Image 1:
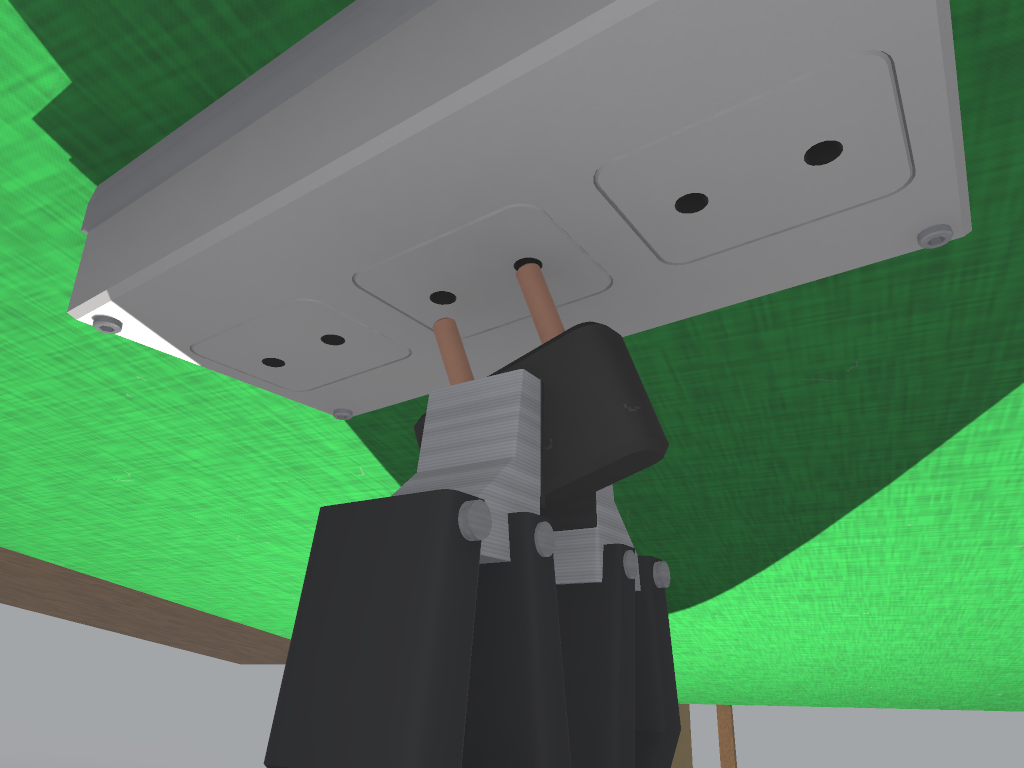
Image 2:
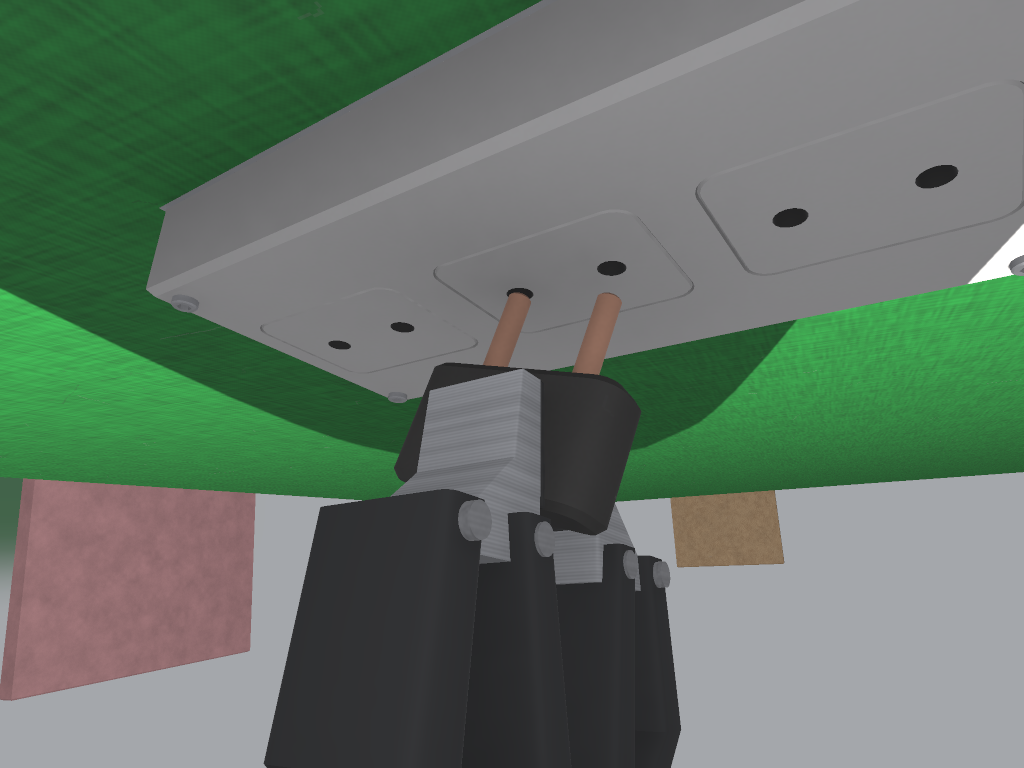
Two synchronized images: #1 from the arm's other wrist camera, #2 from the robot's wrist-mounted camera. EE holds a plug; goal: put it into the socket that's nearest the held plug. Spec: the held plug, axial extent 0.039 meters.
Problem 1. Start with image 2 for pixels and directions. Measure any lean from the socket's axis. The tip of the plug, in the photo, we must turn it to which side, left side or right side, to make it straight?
left

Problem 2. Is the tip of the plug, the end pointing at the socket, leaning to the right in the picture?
Yes

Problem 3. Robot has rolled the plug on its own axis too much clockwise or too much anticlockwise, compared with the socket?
clockwise

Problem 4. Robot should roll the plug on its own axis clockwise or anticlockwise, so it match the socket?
anticlockwise
